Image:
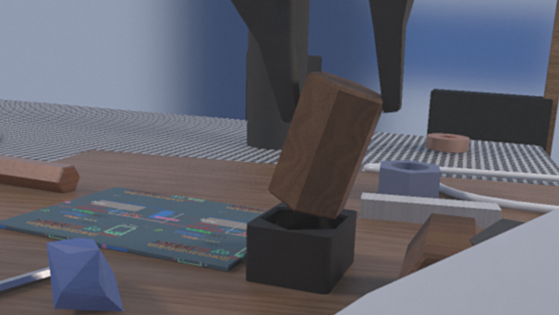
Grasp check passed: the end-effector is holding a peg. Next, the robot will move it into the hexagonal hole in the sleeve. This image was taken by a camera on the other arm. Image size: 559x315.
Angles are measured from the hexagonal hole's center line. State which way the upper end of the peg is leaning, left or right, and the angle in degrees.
Right, 16.8 degrees
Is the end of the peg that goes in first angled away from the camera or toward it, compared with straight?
away
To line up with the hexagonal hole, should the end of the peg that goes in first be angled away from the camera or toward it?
toward
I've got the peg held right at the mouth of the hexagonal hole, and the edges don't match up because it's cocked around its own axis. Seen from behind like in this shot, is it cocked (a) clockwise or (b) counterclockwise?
b
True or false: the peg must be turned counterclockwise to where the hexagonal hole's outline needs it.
False
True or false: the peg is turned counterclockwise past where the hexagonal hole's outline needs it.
True
